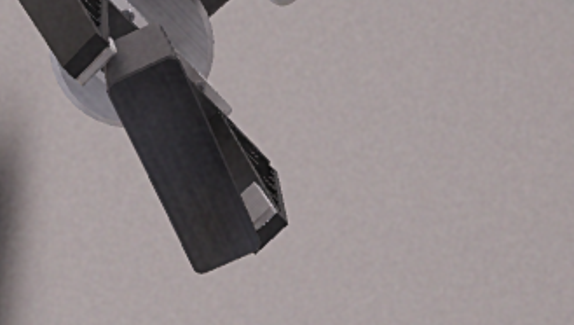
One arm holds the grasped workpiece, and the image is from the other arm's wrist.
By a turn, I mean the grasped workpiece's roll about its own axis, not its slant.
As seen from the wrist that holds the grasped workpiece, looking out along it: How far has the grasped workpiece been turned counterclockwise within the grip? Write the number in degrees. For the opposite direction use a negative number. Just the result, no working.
20

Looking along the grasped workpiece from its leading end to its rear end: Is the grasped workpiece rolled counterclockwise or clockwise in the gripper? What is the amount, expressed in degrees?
Clockwise, 20°

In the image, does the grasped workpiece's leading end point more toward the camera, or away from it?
Toward
